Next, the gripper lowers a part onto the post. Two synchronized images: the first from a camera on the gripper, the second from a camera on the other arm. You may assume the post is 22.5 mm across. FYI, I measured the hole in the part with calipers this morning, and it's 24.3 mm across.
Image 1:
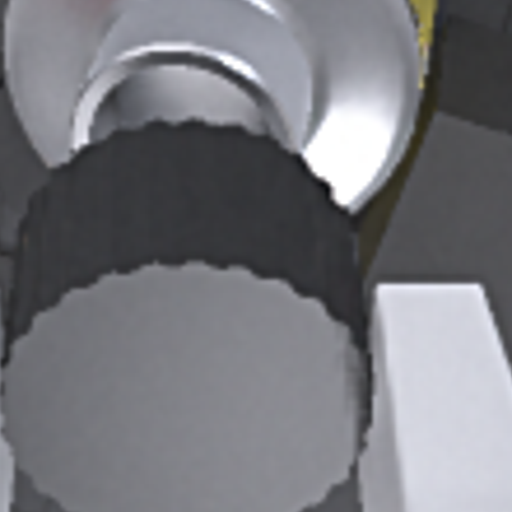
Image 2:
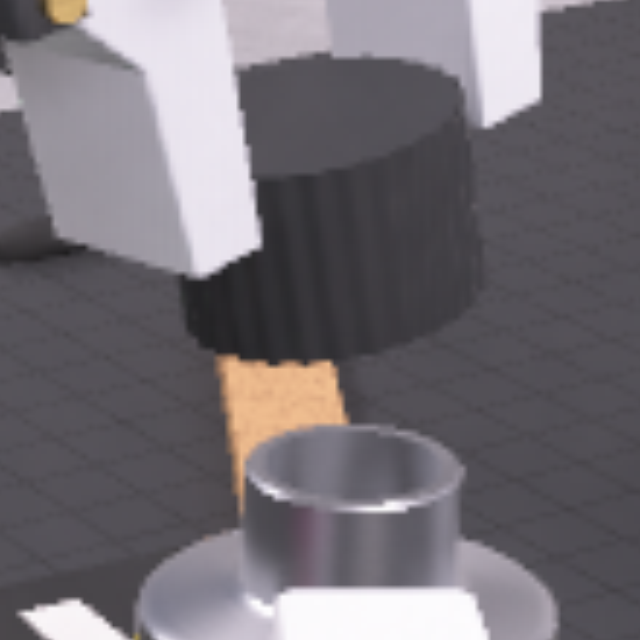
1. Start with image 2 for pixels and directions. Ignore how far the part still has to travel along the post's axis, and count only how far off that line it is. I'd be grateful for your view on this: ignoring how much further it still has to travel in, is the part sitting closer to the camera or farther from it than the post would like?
closer
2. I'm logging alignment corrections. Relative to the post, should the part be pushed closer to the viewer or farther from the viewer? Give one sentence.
It should be pushed farther from the viewer.
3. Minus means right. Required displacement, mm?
-2.7 mm
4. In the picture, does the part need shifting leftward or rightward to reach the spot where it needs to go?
It needs shifting rightward.
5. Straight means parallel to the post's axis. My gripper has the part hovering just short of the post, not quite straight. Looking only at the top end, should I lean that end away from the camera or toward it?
Away from the camera.
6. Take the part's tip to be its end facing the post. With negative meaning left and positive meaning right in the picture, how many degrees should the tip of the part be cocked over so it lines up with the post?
-10°
